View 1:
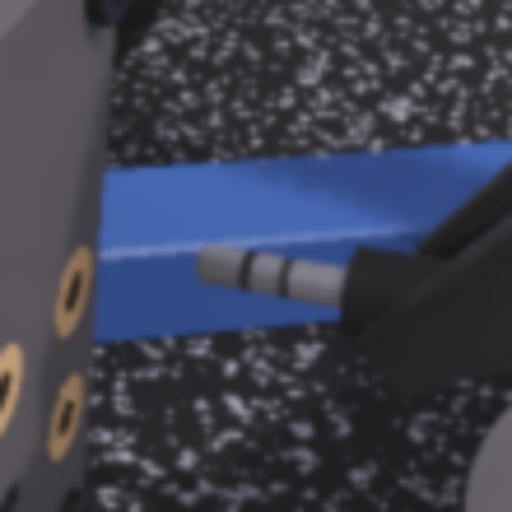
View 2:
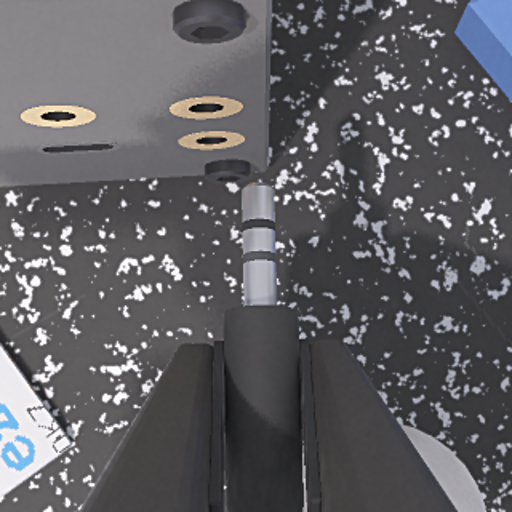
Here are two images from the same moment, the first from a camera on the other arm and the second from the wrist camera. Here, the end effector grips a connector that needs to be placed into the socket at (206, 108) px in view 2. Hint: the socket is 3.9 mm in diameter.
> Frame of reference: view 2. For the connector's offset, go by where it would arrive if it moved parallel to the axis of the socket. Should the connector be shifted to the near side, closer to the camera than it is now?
No
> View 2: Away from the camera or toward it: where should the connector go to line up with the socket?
Away from it
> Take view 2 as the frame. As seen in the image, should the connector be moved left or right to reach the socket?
Left
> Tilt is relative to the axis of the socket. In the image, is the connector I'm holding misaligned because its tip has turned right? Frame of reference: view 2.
Yes
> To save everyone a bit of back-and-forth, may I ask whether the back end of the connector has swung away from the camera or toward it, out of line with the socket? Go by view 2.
Toward
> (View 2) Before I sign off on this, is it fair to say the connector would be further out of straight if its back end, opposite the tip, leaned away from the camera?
No
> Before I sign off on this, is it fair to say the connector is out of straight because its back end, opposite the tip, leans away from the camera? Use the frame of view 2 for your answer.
No
